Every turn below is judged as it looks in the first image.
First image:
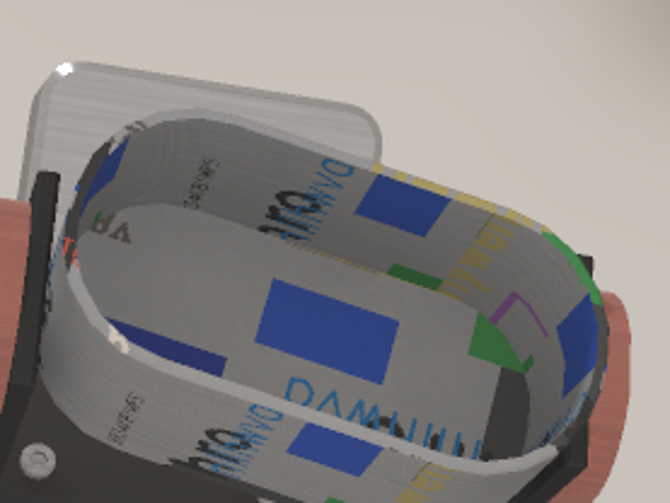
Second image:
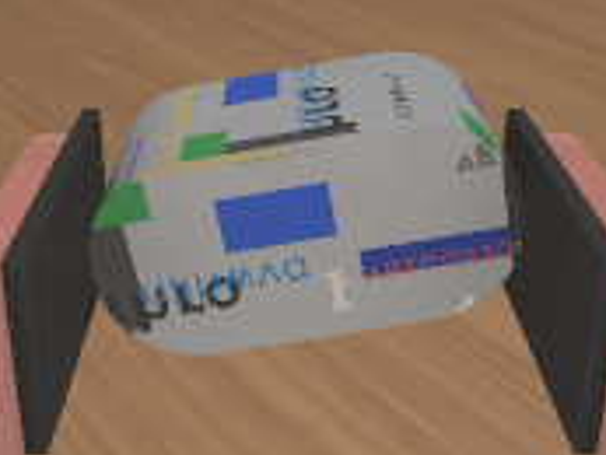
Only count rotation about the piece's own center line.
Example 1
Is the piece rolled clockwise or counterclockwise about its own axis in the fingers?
clockwise
